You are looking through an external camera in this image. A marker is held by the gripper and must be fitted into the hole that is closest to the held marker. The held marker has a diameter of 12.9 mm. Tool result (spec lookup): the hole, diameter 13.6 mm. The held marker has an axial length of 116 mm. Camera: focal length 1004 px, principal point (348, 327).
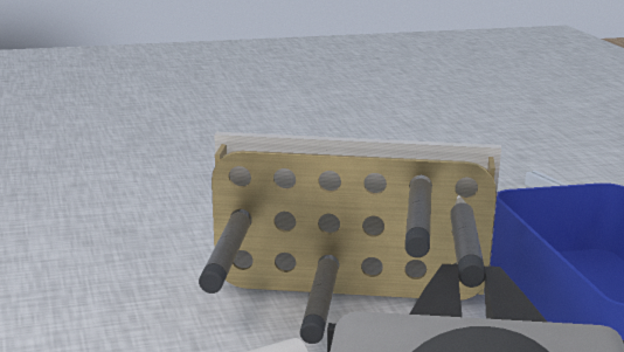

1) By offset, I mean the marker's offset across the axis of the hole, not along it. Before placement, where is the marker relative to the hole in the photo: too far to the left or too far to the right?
It's too far to the left.
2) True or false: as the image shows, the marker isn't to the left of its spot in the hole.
False
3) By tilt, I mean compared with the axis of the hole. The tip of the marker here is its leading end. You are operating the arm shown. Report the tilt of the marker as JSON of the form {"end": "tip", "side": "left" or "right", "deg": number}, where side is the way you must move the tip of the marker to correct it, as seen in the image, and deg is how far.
{"end": "tip", "side": "right", "deg": 2}
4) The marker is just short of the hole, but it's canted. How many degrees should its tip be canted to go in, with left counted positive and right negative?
-2°
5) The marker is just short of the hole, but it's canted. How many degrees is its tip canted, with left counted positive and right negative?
+2°
